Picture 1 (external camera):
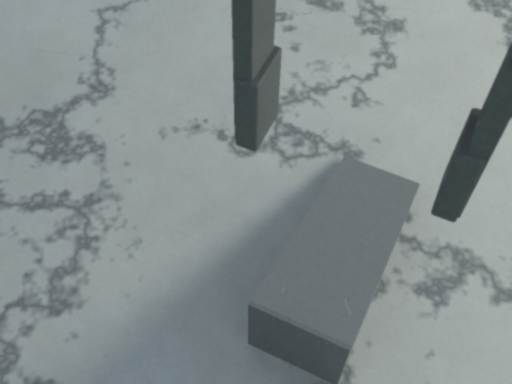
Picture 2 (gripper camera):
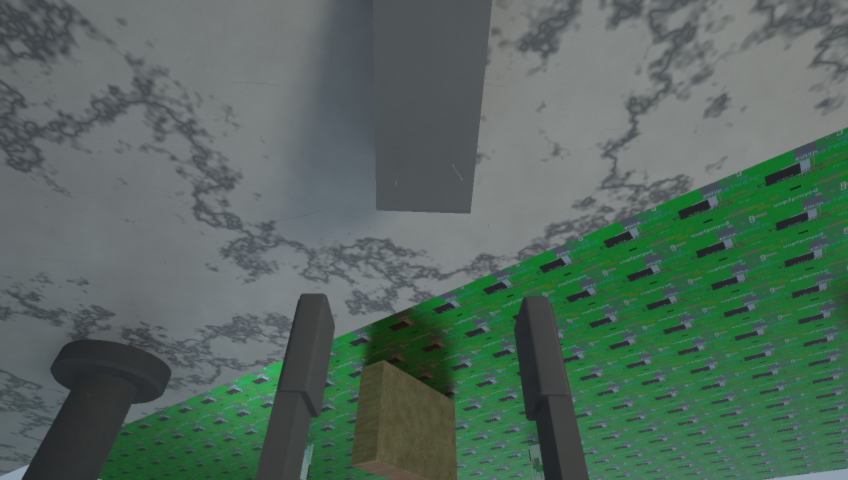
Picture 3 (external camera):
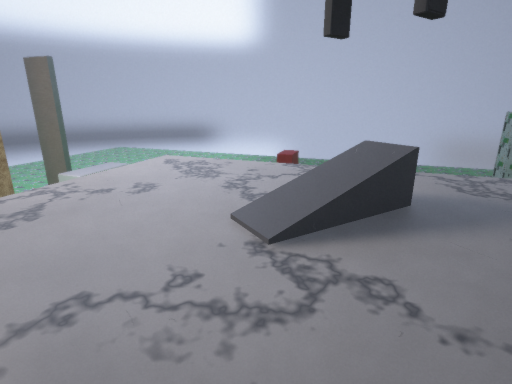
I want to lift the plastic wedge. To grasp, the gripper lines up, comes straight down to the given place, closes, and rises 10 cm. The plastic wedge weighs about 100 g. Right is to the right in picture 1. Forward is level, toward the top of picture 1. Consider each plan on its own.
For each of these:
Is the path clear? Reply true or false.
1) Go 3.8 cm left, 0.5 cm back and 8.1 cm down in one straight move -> false
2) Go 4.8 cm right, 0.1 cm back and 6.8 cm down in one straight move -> true
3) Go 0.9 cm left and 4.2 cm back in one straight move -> true
